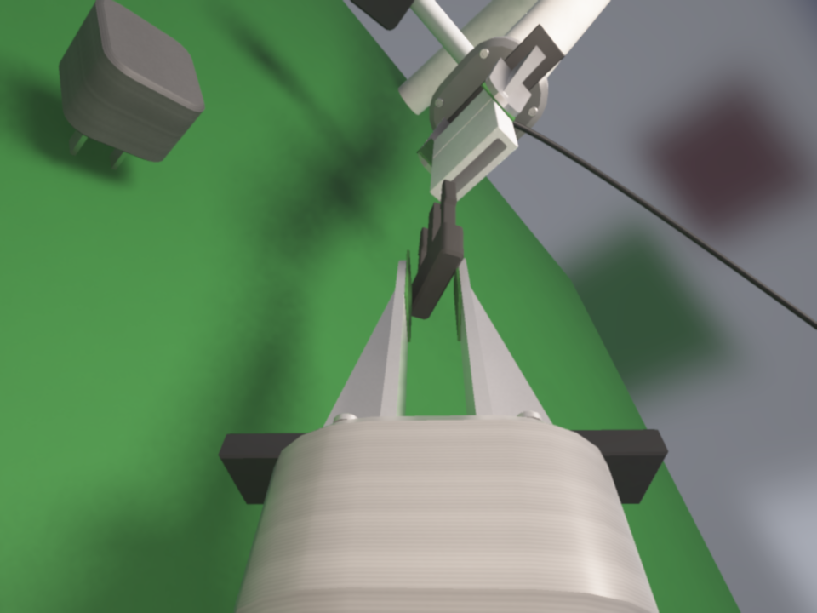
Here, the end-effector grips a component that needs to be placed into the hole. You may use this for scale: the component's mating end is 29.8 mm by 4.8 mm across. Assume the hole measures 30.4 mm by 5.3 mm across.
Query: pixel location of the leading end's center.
[437, 208]
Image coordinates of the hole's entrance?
[472, 170]
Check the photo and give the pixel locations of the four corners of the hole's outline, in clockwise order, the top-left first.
[439, 192], [498, 137], [507, 146], [448, 200]
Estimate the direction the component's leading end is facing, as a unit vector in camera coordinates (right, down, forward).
[0.07, -0.74, 0.66]
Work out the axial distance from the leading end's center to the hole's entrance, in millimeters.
5 mm
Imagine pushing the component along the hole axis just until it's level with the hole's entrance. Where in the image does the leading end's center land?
[437, 202]
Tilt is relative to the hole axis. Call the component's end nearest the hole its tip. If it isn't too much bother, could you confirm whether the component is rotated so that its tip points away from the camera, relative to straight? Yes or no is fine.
No
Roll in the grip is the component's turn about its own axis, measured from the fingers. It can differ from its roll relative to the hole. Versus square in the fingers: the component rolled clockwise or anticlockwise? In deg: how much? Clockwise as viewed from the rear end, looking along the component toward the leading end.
Clockwise, 22 deg
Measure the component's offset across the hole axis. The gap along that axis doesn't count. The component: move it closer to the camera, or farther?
Closer
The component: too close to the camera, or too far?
Too far
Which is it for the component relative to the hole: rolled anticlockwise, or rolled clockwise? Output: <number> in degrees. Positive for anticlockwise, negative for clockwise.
+23
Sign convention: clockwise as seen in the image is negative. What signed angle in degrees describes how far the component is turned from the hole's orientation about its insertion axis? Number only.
23
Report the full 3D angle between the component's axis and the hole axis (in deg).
6 deg
